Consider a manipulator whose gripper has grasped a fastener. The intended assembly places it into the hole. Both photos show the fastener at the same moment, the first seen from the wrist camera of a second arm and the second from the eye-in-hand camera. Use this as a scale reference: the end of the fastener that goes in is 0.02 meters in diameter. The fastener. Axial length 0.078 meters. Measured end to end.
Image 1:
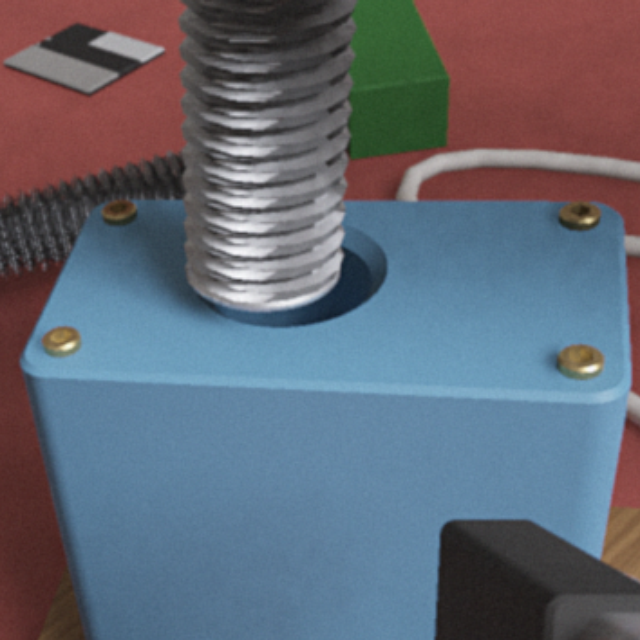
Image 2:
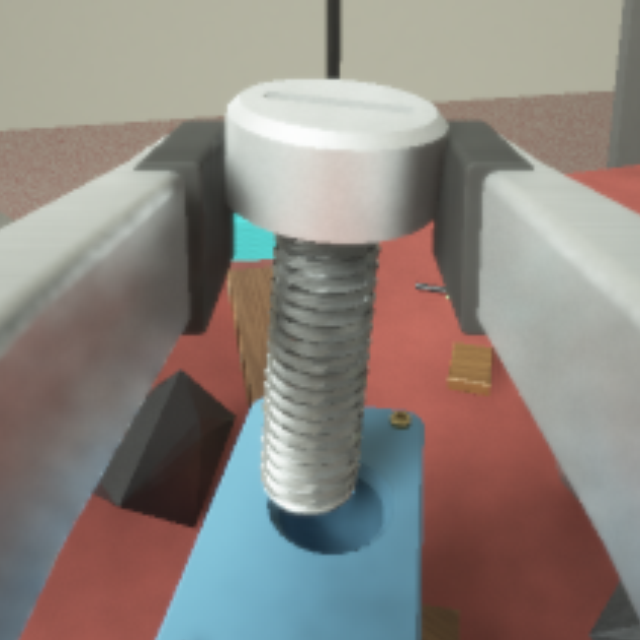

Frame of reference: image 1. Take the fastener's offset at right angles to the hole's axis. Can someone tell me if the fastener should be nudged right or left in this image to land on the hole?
It should be nudged right.

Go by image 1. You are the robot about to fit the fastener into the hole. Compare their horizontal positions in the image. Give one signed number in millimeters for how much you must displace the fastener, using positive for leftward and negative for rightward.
-3 mm

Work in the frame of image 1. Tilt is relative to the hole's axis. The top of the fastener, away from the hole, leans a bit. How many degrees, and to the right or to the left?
4° to the right

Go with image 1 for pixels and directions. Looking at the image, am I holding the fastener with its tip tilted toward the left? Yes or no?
Yes

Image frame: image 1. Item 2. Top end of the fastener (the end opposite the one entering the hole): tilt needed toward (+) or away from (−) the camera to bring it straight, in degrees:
3°

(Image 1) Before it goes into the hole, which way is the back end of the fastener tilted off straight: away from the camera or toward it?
The back end is tilted 3° away from the camera.

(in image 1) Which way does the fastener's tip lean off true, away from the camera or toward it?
Toward

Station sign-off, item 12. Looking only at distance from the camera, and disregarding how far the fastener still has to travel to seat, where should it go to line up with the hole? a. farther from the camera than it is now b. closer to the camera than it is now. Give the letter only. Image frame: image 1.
a

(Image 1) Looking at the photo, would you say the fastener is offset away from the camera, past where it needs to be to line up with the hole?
No

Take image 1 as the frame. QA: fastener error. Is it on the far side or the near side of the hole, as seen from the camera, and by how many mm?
Near side, 4 mm
